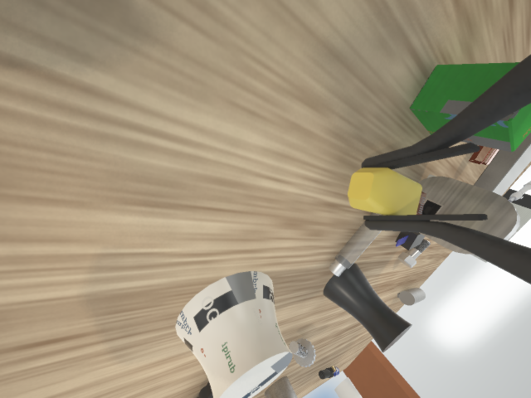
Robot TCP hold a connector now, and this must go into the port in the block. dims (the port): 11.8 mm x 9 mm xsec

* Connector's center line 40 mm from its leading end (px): (369, 189)
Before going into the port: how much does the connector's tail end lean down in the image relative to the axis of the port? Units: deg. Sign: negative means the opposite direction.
-3.0
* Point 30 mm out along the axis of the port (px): (406, 207)
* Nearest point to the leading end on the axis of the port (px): (411, 208)
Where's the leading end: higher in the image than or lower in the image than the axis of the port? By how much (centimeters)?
Higher, 0.13 cm
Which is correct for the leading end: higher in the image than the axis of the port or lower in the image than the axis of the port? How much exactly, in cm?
Higher, 0.13 cm
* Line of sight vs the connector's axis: 20.9°
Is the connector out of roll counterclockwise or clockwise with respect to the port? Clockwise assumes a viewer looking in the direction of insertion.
Counterclockwise
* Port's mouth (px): (427, 212)
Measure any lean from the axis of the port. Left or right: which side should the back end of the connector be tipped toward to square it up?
Right
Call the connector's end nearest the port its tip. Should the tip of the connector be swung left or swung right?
It should be swung left.
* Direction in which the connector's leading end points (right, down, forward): [0.84, 0.16, 0.53]
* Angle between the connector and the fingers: 85.7°
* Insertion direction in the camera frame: [0.81, 0.11, 0.57]
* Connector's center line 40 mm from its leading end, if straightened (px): (375, 193)
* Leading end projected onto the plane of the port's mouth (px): (430, 209)
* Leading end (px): (415, 205)
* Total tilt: 3.9°
